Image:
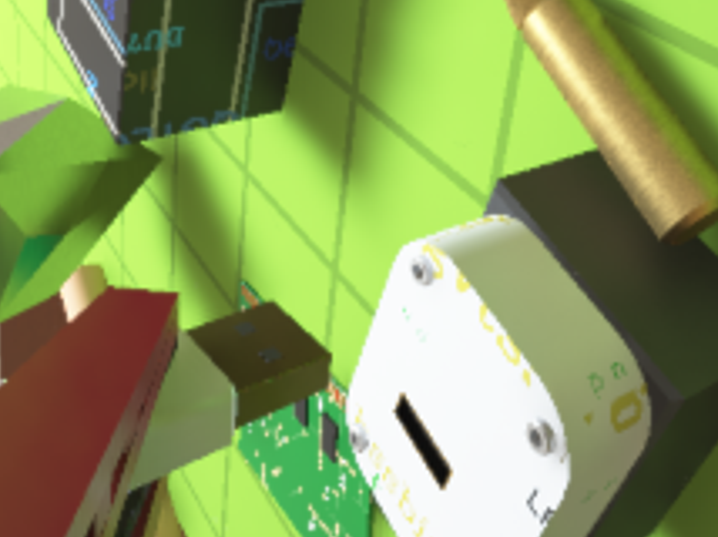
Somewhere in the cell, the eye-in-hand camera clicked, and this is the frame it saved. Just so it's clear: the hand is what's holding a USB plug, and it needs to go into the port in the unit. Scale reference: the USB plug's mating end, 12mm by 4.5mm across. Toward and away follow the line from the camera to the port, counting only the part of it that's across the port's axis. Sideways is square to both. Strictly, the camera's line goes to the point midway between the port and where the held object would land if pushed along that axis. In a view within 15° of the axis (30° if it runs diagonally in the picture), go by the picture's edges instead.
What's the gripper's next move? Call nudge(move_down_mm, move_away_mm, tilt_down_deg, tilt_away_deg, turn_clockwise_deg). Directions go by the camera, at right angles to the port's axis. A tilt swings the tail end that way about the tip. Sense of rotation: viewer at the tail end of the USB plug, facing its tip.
nudge(16.0, 21.1, -1, 5, 19)
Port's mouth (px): (422, 440)
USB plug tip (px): (300, 341)
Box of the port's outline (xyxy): [394, 391, 452, 490]
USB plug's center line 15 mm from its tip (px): (175, 391)
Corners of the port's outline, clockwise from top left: (402, 391), (452, 470), (442, 490), (394, 412)
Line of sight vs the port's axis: 62°
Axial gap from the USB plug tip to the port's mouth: 21.3 mm
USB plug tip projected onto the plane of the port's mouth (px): (451, 284)
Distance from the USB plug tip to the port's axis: 26.5 mm
